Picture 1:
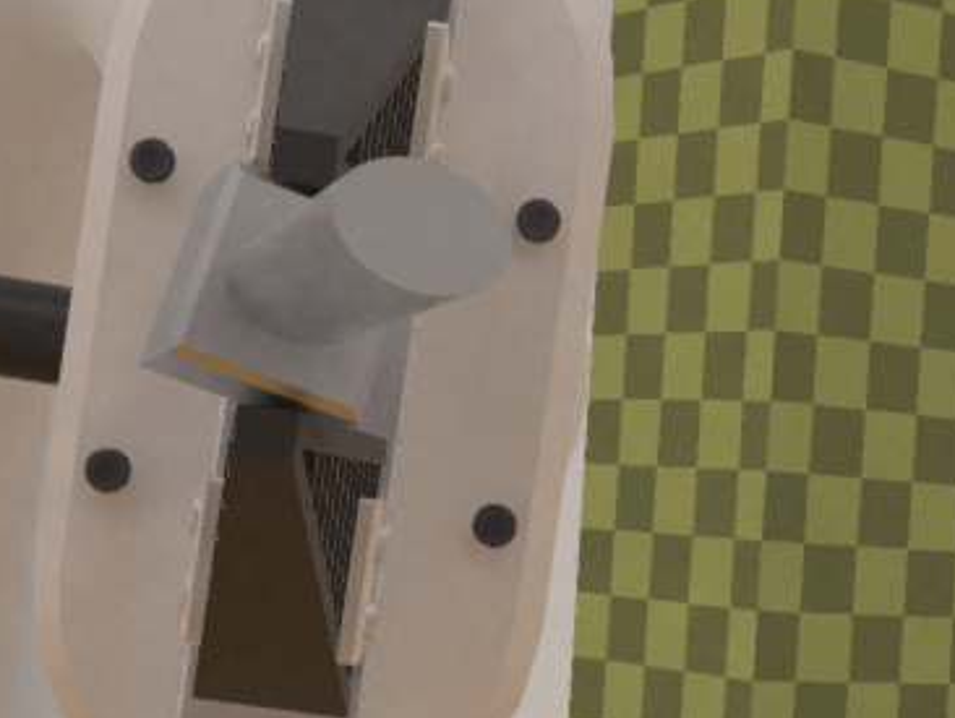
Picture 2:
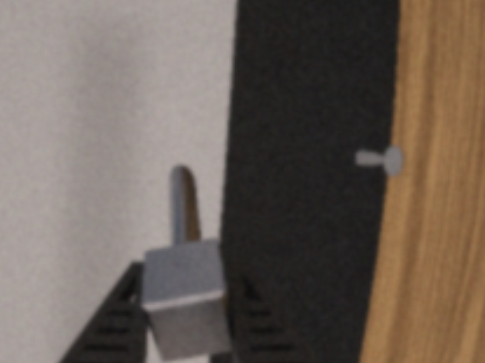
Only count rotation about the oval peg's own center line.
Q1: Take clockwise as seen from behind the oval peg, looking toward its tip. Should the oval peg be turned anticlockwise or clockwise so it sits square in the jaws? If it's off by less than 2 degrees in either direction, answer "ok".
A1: clockwise

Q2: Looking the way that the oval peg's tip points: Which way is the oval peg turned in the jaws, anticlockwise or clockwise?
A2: anticlockwise

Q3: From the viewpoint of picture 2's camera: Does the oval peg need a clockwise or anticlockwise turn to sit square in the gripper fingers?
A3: clockwise
